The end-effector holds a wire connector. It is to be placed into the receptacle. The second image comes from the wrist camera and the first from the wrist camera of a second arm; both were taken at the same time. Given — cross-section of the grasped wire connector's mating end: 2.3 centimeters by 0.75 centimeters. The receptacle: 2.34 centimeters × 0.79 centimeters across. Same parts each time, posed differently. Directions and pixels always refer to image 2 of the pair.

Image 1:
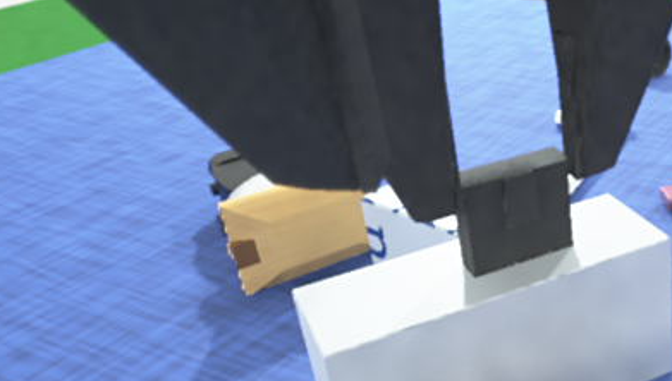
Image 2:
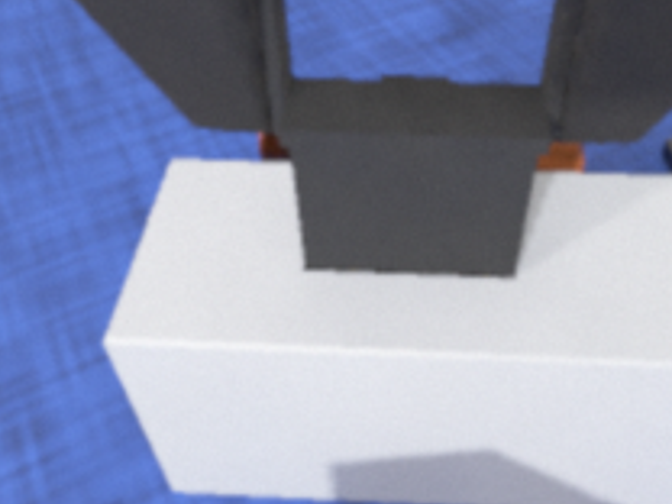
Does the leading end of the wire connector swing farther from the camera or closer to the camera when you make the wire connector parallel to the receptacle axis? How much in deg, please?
0°
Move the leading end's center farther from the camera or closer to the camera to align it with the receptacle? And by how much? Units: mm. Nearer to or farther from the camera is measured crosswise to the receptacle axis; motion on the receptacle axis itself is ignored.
0.0 mm
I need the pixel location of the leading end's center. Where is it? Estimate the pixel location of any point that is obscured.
(410, 246)
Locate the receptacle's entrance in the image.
(410, 247)
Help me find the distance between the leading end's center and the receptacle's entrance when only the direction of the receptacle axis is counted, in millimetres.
0.2 mm

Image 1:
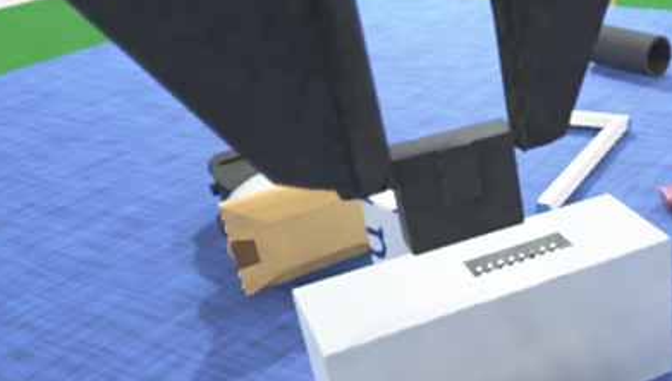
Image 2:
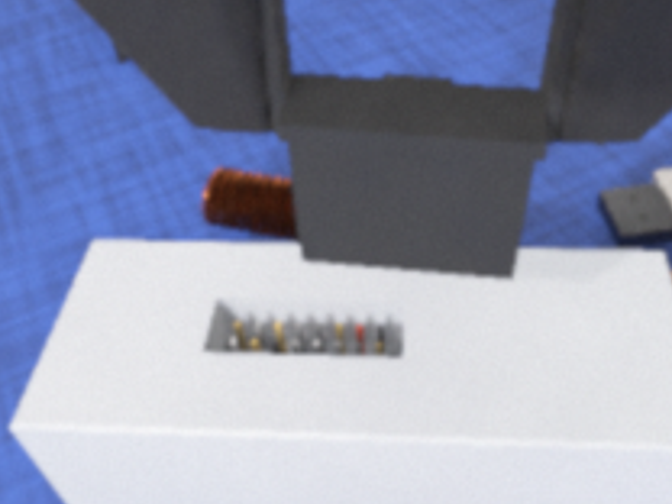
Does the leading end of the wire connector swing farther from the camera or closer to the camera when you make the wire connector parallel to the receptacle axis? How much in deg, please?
Closer, 1°
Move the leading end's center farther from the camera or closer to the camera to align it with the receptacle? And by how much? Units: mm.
Closer, 1.8 mm
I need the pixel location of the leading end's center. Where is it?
(409, 246)
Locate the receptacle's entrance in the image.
(306, 326)
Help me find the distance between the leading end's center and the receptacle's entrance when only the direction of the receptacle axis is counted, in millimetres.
10.7 mm

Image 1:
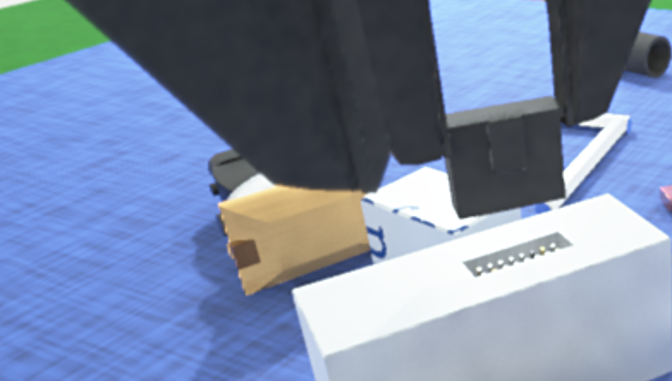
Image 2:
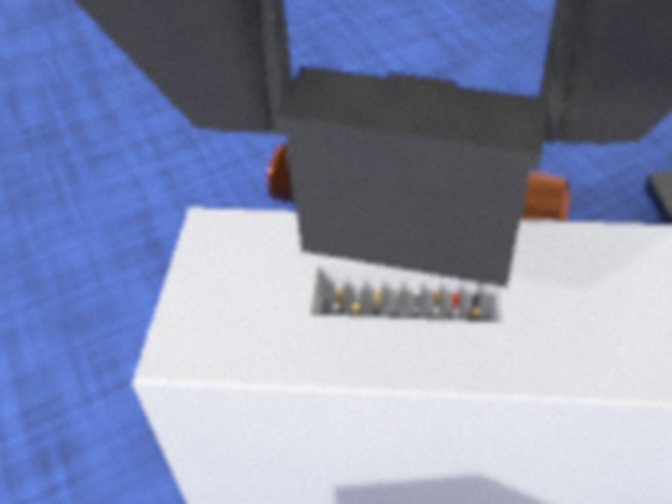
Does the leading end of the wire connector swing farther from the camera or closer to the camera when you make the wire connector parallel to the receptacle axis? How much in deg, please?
0°
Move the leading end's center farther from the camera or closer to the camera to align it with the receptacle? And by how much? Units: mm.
Farther, 1.9 mm
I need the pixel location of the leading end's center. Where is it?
(408, 246)
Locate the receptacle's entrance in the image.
(406, 293)
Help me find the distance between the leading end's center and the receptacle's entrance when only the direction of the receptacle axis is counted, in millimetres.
11.4 mm

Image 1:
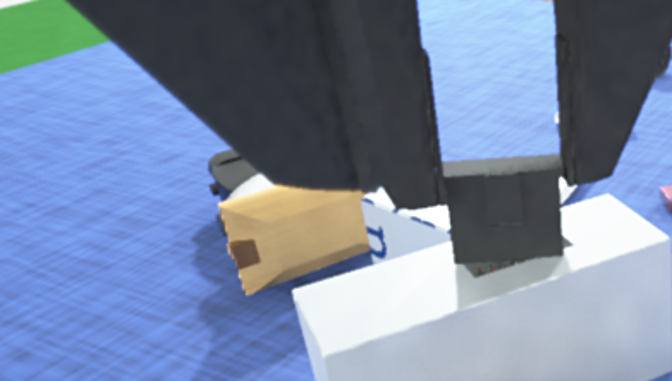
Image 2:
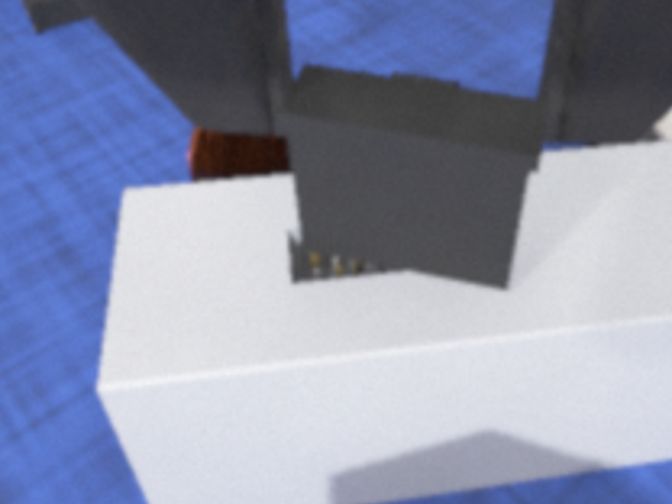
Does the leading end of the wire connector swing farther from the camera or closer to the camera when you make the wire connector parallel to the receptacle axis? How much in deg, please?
0°
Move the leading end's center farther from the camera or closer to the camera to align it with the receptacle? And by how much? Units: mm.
Farther, 0.4 mm
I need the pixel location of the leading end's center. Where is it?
(409, 246)
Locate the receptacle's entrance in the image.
(392, 245)
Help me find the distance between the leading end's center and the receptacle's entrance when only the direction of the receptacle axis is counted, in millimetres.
0.5 mm

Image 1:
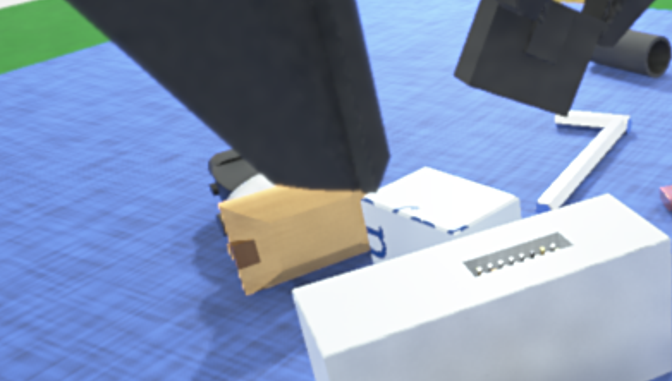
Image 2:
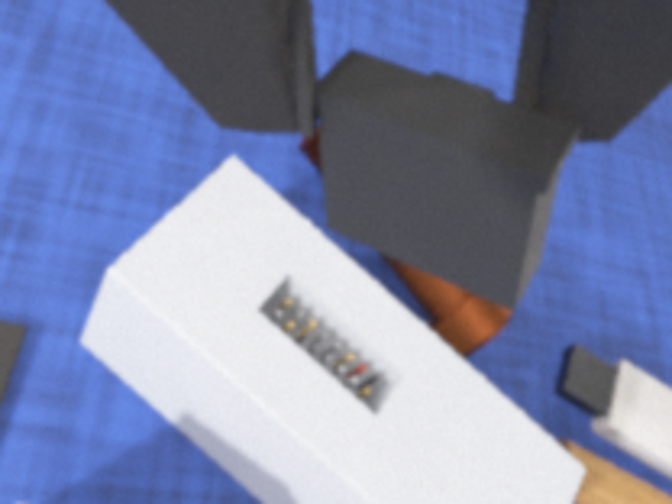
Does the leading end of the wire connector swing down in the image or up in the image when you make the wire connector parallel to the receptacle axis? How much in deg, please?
Up, 16°
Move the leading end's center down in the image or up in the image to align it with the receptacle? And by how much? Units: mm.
Down, 1.3 mm
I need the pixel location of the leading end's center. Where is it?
(431, 246)
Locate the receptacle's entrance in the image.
(331, 343)
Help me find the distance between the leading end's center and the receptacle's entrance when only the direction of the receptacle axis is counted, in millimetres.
34.7 mm

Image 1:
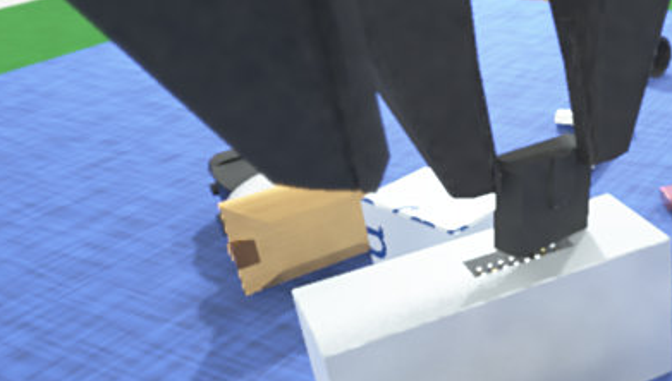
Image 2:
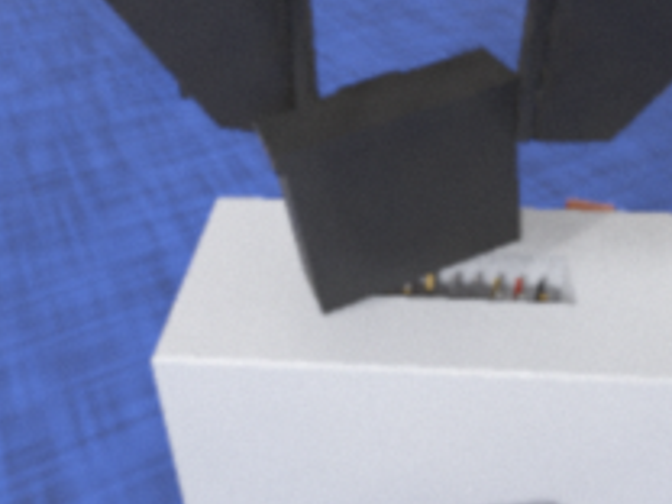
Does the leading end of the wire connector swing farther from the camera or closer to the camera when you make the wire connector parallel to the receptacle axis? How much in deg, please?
Closer, 2°
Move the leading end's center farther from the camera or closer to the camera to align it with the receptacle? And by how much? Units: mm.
0.0 mm
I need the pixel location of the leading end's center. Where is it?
(412, 258)
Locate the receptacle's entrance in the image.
(464, 275)
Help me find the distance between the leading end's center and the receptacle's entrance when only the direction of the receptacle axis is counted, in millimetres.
1.9 mm
